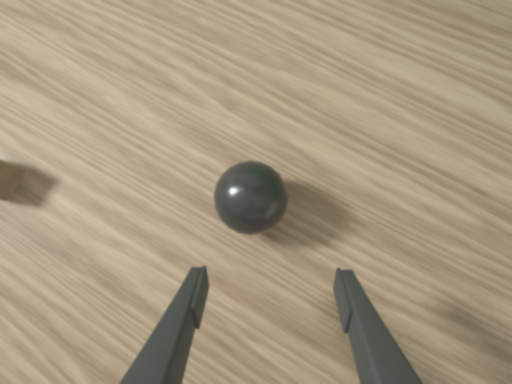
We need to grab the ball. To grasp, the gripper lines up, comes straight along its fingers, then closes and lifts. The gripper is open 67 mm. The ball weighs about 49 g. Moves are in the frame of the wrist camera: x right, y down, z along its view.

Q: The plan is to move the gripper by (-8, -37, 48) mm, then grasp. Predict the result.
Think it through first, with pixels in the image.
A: Open fingertips: (209, 203) and (303, 203)
Their height above the table: 30 mm
Way in: clear.
The fingers overlap it by 21 mm from their tips.
Width at the pads: 51 mm
Once gripped, the pads press on it about 15° from head-on.
Weight: about 49 g
Center of mass: (250, 197)
The pads can hold that.
Answer: It's held firmly, and lifts cleanly.

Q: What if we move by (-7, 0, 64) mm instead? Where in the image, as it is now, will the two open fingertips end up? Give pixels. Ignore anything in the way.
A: (213, 250) and (300, 251)

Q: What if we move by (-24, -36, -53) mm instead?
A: (111, 218) and (309, 220)

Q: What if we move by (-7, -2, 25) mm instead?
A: (204, 259) and (311, 261)

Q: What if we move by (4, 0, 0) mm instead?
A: (214, 276) and (341, 279)

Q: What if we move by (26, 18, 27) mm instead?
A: (256, 290) and (364, 293)

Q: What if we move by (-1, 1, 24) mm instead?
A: (213, 265) and (321, 267)

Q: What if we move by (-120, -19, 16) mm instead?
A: (12, 236) and (121, 237)
